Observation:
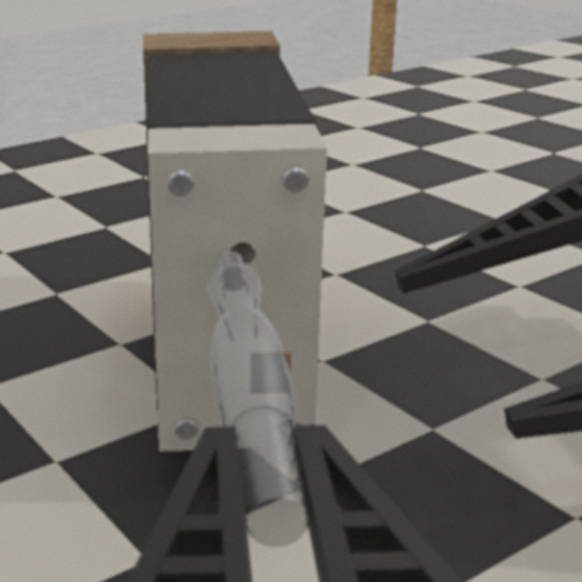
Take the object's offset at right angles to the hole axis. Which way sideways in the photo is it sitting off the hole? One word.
left
